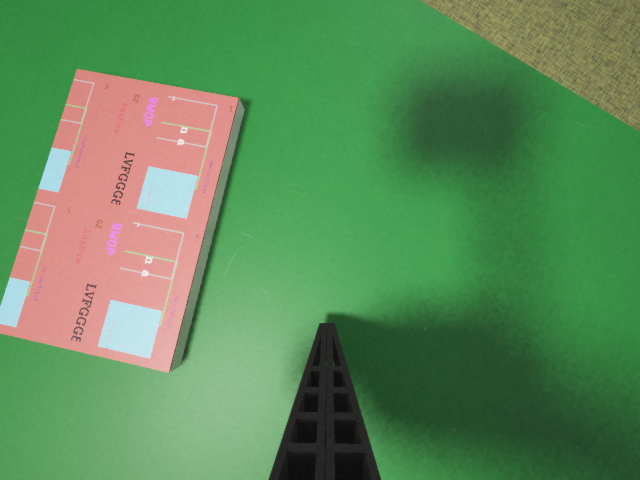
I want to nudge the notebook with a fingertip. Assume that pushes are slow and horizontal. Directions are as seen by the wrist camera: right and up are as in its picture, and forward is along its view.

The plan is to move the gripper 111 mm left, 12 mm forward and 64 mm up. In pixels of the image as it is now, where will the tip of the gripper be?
(99, 194)

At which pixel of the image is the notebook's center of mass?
(127, 213)

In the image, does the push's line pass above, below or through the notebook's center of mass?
Through it

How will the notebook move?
It slides along with almost no turn.

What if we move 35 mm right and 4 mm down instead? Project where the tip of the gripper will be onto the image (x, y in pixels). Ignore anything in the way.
(404, 341)

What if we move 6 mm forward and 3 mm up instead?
(326, 320)

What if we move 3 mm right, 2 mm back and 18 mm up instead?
(333, 291)

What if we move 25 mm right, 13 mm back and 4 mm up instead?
(388, 332)
